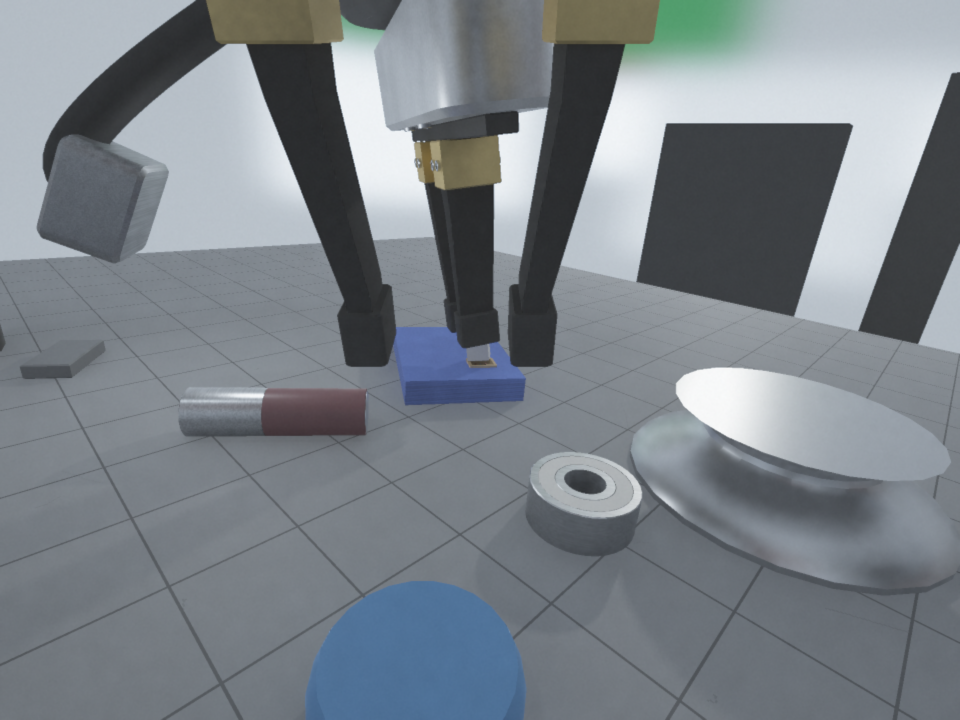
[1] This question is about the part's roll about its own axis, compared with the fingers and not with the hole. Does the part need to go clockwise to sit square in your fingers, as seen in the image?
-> No
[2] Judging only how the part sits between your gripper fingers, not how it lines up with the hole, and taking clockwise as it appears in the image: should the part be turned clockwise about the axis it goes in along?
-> No
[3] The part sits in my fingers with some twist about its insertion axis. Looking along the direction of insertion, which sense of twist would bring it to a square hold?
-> Counterclockwise
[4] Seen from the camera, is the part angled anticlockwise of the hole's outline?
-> No
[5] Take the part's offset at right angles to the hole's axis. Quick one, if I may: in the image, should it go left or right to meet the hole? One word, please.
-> right
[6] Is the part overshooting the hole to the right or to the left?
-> left
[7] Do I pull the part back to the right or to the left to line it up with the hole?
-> right
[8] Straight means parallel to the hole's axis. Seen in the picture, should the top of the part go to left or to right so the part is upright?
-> right
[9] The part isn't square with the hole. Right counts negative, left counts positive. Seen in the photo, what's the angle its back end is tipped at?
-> 9°
